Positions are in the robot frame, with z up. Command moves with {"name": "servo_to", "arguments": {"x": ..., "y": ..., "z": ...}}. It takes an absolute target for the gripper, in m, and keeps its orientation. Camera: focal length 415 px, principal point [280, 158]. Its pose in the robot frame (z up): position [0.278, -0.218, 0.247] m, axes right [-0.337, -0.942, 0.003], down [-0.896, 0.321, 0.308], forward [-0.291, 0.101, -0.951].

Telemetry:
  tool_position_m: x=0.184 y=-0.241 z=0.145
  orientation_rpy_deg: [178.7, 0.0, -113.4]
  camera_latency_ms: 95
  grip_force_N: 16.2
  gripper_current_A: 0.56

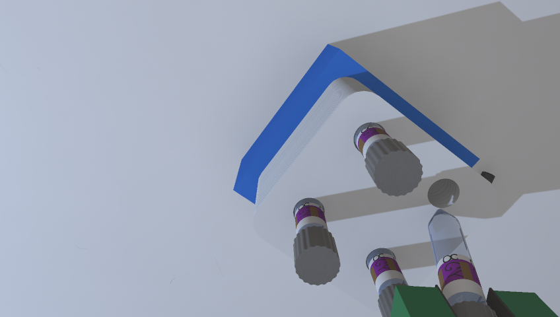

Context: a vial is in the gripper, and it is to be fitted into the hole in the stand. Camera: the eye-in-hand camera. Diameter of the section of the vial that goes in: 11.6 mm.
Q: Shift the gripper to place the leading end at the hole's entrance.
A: {"name": "servo_to", "arguments": {"x": 0.191, "y": -0.244, "z": 0.145}}
